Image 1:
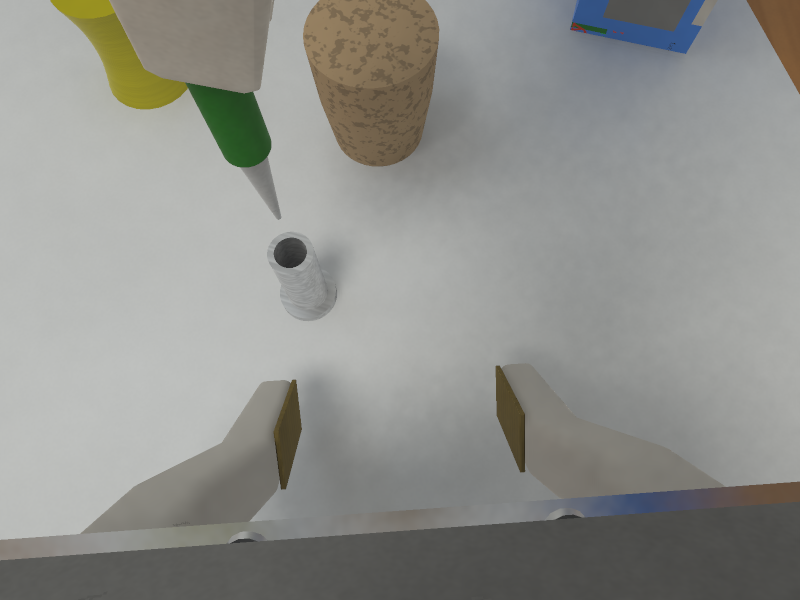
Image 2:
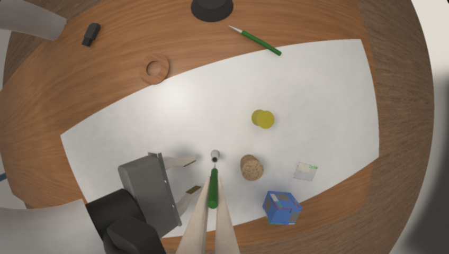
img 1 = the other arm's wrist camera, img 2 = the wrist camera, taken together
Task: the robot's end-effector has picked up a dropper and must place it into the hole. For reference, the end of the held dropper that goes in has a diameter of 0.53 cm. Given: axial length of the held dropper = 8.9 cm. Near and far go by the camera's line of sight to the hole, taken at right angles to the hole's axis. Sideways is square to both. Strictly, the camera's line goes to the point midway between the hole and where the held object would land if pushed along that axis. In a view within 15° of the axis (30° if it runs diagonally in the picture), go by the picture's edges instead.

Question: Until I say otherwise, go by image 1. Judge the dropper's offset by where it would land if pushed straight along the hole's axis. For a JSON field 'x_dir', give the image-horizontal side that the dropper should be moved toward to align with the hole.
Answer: left
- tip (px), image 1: [278, 217]
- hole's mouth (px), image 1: [290, 252]
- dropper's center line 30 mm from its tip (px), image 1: [234, 118]
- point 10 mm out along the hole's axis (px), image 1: [280, 231]
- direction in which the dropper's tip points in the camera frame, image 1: [0.02, 0.34, 0.94]
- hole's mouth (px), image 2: [214, 159]
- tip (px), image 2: [215, 164]
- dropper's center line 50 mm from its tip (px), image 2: [213, 182]
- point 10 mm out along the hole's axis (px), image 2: [214, 162]
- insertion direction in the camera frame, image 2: [-0.03, -0.15, 0.99]
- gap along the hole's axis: 15.1 mm
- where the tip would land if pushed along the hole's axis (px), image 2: [215, 160]
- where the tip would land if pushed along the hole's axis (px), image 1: [293, 250]
